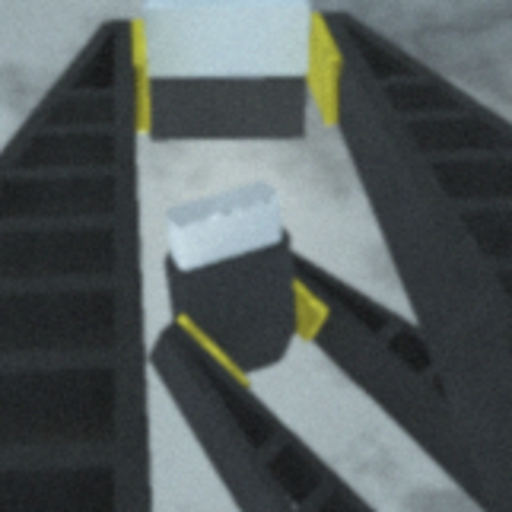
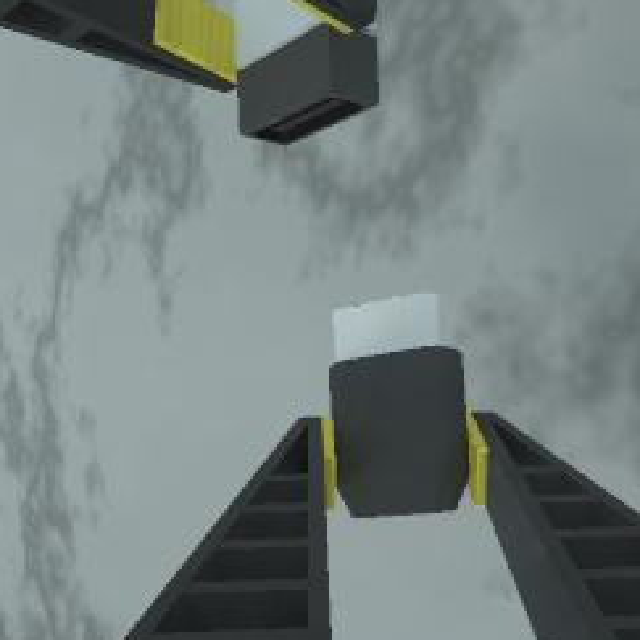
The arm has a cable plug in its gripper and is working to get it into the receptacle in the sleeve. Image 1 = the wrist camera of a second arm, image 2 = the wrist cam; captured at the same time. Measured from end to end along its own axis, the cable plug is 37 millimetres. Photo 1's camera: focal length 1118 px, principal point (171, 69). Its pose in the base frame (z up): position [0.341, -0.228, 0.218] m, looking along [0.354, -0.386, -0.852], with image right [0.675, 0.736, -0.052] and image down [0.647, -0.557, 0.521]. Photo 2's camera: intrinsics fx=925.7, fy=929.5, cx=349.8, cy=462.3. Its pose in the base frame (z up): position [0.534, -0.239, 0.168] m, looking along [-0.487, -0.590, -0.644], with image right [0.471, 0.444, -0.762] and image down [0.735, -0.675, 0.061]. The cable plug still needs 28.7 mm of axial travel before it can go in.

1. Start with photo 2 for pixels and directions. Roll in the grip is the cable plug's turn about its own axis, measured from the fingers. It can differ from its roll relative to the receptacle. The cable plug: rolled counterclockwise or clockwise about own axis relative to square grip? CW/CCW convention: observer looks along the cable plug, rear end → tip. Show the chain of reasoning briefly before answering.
Across its tip, its midline runs from (339, 314) to (444, 294)
Square in the fingers, that would run from (332, 307) to (447, 301)
So it's rolled about 29° counterclockwise
=> counterclockwise
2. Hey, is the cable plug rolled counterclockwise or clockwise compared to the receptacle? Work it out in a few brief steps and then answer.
Across its tip, its midline runs from (339, 314) to (444, 294)
Matched to the receptacle, that would run from (351, 318) to (432, 289)
So it's rolled about 20° clockwise
=> clockwise
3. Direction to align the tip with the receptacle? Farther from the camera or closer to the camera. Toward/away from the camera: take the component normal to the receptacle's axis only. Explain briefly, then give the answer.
Photo 2: tip at (390, 304), receptacle at (306, 121)
Photo 1: tip at (222, 202), receptacle at (225, 123)
Let g be the gap along the axis, d the offset away from photo 2's camera, and s the offset to the right in photo 2
s ≈ 13.0 mm
In photo 2 it looks 31.0 mm out along the axis: 0.94 g + 0.34 d - 0.01 s = 31.0
In photo 1 it looks -0.6 mm across the axis (right is positive): -0.75 d + 0.66 s = -0.6
Solving: g = 28.7 mm, d = 12.2 mm
=> closer
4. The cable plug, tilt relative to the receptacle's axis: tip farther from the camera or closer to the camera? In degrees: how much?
6° farther
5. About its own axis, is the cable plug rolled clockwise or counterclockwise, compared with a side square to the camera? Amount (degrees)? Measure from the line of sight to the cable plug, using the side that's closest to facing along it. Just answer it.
24° counterclockwise
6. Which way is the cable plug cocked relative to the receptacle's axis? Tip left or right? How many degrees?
1° left
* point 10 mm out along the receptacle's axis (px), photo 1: (225, 175)
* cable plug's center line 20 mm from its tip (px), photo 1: (232, 290)
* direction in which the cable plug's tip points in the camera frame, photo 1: [-0.11, -0.89, -0.44]
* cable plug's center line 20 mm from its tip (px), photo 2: (397, 415)
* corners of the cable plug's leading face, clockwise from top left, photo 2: (330, 310), (436, 289), (451, 298), (348, 318)
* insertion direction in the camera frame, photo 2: [-0.04, -1.00, 0.00]
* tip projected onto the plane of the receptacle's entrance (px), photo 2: (383, 143)
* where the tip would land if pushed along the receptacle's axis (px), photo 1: (222, 67)
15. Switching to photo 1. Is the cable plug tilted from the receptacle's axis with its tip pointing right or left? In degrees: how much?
5° left
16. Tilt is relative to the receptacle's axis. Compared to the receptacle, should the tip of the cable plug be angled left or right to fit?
Right.
